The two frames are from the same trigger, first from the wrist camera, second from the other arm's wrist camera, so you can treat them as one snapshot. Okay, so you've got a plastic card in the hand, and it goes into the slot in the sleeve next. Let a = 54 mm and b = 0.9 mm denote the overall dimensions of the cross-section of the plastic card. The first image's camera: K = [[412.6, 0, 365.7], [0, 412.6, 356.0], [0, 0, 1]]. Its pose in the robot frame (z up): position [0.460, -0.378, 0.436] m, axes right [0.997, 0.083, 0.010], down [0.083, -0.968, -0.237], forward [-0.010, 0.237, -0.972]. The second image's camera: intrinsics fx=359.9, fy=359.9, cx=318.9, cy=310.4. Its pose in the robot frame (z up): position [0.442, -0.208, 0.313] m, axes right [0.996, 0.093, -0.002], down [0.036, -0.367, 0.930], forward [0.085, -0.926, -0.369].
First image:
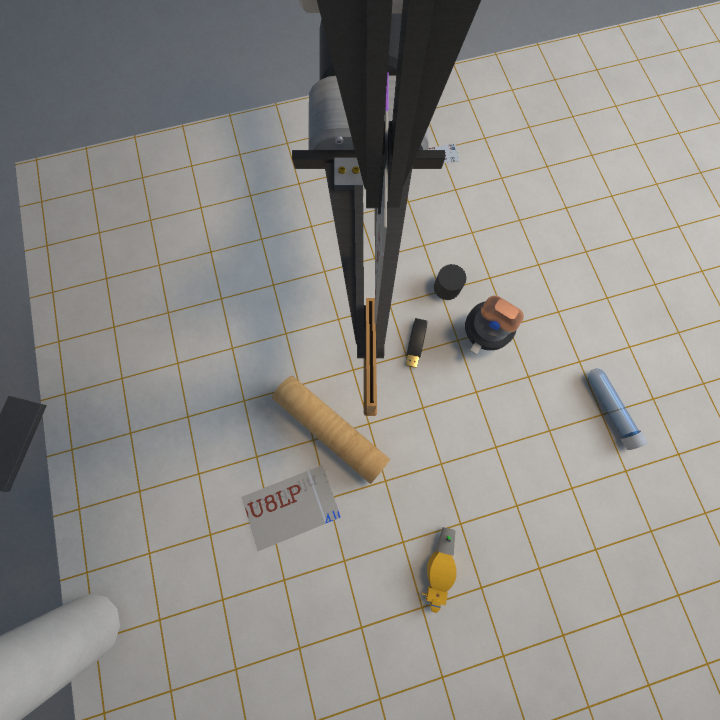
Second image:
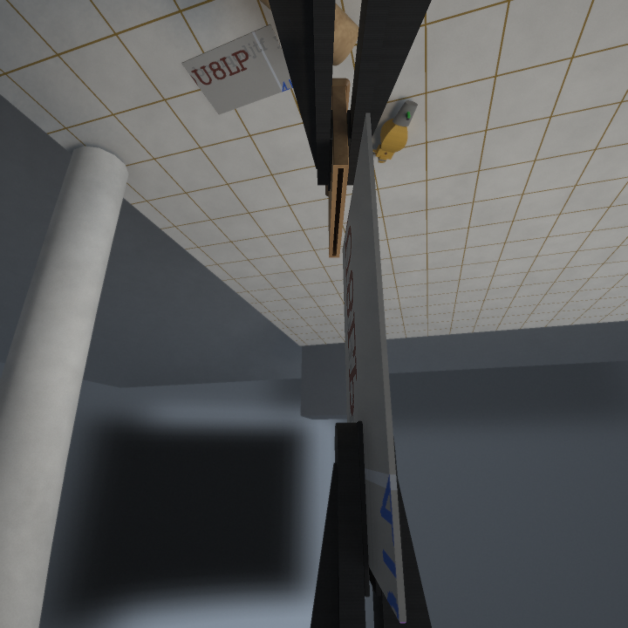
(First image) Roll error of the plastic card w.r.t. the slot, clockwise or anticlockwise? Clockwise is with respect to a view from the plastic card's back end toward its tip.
Clockwise
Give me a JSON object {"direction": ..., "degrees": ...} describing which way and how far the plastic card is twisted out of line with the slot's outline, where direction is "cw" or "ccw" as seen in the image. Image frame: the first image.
{"direction": "cw", "degrees": 2}
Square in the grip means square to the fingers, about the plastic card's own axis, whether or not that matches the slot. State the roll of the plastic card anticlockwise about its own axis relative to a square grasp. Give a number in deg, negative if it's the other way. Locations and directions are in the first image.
-1
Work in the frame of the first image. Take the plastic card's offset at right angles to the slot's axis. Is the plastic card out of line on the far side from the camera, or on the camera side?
On the far side from the camera, 36 mm.
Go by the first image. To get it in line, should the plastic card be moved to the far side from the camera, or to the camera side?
To the camera side, 36 mm.
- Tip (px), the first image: [376, 272]
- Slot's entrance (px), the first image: [371, 350]
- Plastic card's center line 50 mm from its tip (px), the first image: [380, 214]
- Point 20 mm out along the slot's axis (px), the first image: [372, 339]
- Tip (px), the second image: [352, 197]
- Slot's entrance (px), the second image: [337, 220]
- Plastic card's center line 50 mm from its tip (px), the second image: [360, 375]
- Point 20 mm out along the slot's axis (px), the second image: [338, 265]
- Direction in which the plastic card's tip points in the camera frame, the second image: [0.00, -0.93, 0.37]
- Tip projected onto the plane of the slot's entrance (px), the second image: [350, 148]
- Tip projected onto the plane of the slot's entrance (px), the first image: [375, 286]
